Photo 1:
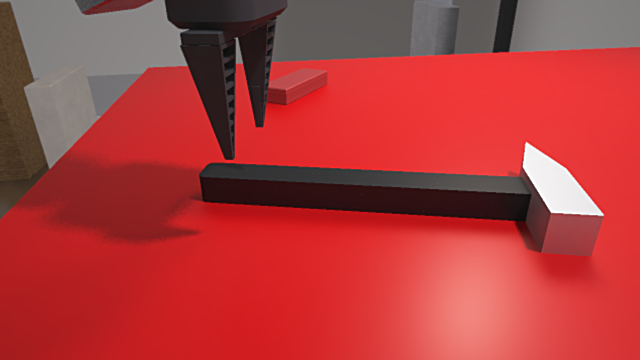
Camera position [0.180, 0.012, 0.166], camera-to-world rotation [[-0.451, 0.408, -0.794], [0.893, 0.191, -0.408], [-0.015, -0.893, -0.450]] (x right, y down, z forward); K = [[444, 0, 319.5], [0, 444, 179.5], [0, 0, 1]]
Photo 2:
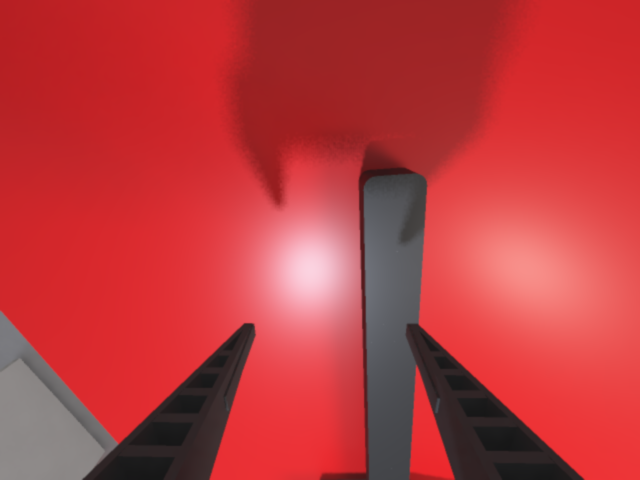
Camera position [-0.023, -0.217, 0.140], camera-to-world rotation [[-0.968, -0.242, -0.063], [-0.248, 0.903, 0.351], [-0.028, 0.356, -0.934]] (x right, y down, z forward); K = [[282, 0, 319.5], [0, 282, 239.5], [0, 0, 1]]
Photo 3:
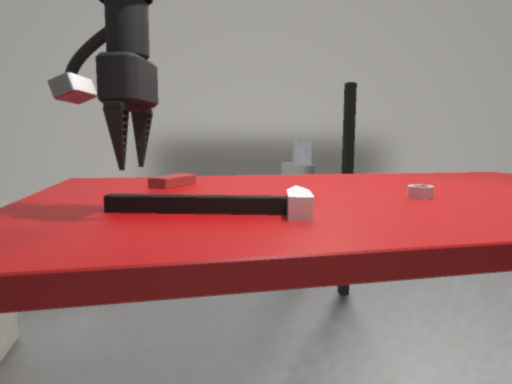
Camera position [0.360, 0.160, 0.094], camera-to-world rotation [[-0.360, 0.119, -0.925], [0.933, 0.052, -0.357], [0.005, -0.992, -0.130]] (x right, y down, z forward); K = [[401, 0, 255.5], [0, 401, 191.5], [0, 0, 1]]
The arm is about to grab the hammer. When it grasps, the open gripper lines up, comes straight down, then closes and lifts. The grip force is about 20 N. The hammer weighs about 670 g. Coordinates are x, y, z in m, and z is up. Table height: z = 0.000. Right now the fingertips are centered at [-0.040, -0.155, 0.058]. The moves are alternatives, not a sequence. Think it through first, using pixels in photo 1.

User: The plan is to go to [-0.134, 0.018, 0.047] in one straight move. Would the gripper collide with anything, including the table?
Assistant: Path of the gripper's tip: [246, 141] to [539, 149]
Height above the table: 0.058 m to 0.047 m
Nothing is in the way.
Answer: No

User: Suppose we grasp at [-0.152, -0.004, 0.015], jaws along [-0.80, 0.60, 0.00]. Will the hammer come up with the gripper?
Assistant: Open fingertips: [474, 183] and [525, 169]
Their height above the table: 0.015 m
Way in: a finger hits the hammer at [527, 151].
Answer: No.
